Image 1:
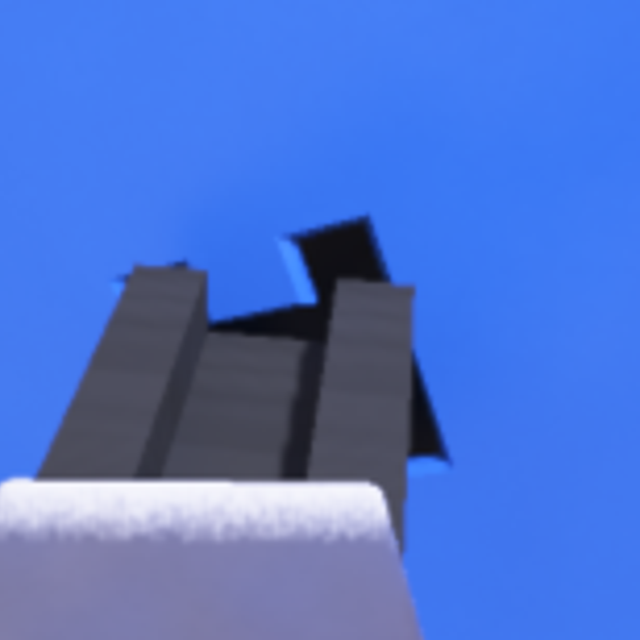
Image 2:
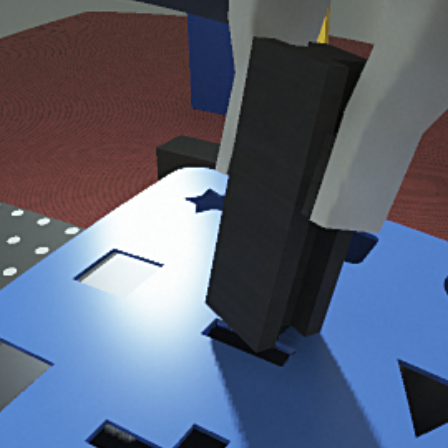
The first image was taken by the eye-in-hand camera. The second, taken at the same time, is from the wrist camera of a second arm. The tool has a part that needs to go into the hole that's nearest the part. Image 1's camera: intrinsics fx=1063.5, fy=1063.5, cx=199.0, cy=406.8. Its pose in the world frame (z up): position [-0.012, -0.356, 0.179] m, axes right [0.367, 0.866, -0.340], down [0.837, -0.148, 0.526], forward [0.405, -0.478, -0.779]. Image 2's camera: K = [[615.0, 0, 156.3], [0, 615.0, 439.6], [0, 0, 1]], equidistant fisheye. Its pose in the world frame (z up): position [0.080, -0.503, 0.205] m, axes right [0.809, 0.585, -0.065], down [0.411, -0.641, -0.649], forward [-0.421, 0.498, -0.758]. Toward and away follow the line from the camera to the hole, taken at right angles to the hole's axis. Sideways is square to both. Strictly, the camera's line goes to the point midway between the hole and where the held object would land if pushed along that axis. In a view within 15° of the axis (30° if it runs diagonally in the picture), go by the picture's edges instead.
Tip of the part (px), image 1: [268, 388]
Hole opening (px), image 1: [280, 374]
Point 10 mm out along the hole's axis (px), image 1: [243, 439]
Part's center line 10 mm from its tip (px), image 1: [251, 466]
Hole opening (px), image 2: [263, 324]
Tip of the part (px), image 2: [262, 317]
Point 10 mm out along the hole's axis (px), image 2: [265, 293]
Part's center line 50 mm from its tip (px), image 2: [309, 131]
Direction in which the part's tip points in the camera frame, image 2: [-0.10, 0.68, 0.73]
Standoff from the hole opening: 2.5 mm
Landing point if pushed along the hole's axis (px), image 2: [262, 325]
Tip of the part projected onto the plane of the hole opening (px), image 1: [277, 373]
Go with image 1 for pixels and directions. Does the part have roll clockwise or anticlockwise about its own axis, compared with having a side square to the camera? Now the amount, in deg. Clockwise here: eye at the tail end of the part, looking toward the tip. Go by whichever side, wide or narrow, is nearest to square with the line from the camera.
Anticlockwise, 9°
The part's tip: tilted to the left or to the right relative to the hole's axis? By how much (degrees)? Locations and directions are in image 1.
Left, 10°
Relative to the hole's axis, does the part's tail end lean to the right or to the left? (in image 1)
Right
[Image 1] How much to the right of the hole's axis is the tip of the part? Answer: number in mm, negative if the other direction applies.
-0.2
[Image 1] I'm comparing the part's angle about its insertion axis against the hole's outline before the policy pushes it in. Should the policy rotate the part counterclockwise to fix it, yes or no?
Yes.
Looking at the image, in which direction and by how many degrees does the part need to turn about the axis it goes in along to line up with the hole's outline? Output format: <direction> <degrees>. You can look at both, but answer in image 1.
counterclockwise 23
